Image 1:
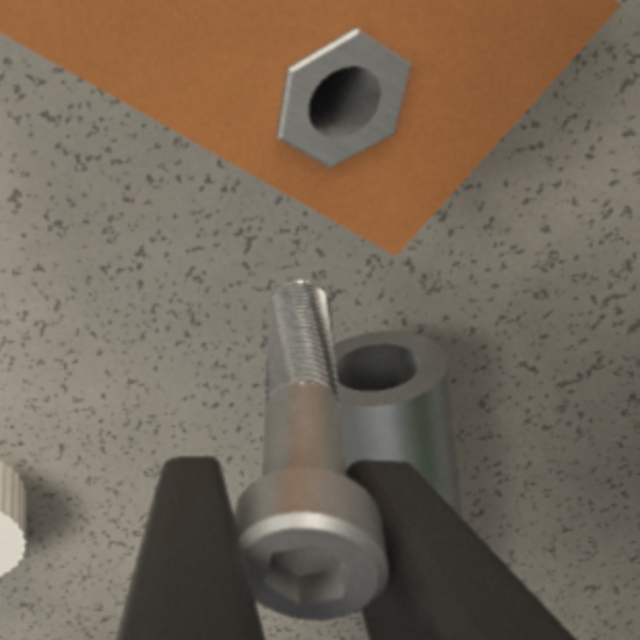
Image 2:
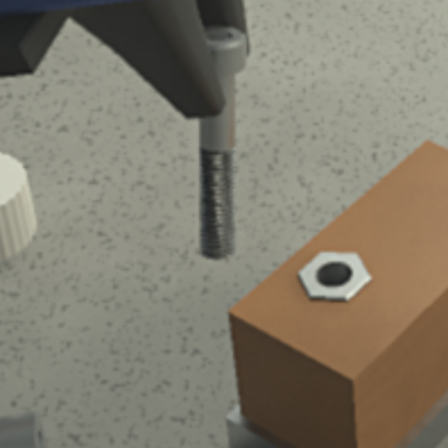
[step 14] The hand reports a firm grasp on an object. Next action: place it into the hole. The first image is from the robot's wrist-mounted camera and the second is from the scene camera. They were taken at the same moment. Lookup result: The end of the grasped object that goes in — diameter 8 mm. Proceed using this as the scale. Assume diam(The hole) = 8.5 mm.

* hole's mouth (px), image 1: (344, 102)
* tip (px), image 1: (298, 305)
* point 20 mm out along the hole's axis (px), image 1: (412, 151)
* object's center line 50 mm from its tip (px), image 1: (306, 555)
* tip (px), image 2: (217, 252)
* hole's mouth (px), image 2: (334, 274)
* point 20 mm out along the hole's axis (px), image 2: (329, 208)
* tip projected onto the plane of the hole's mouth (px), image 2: (219, 262)
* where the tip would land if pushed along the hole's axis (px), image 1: (292, 295)
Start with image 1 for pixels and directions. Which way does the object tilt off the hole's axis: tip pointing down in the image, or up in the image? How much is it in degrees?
0°
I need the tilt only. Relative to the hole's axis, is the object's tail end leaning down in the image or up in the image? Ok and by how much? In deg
0°
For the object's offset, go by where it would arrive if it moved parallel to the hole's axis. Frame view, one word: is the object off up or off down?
down
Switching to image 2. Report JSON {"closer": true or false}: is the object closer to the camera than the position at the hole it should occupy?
{"closer": false}
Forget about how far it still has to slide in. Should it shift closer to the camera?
Yes
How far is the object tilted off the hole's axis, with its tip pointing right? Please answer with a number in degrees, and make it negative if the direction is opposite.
-5
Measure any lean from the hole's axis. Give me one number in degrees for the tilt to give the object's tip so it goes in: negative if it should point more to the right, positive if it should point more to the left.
-5°
